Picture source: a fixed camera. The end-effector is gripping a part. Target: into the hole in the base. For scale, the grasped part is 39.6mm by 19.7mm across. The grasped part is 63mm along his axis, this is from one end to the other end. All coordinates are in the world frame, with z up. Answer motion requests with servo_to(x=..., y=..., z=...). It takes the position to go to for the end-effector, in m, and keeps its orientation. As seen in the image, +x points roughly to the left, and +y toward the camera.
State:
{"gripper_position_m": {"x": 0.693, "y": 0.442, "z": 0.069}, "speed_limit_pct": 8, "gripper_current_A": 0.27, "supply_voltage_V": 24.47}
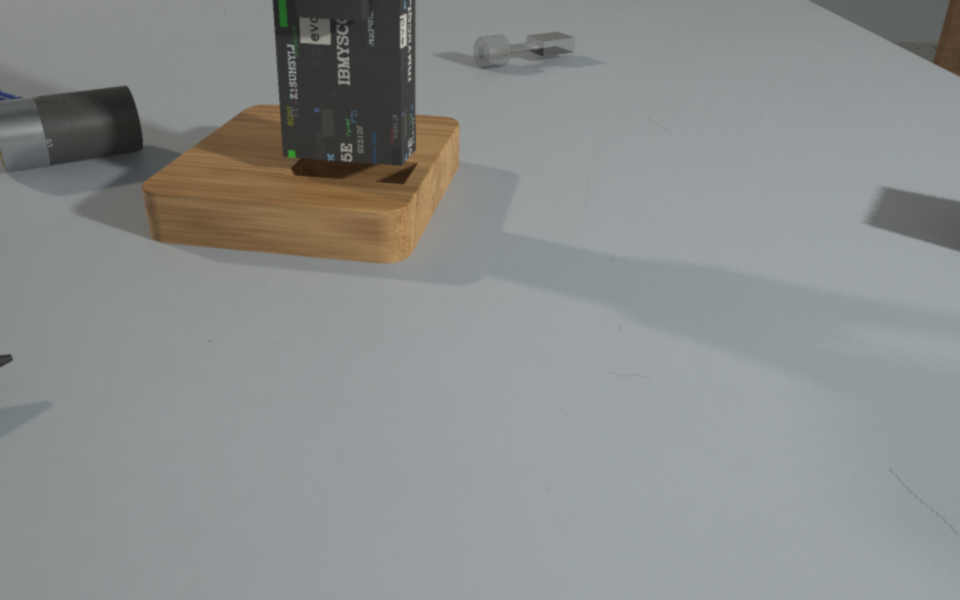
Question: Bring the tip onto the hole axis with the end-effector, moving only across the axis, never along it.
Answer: servo_to(x=0.693, y=0.442, z=0.069)
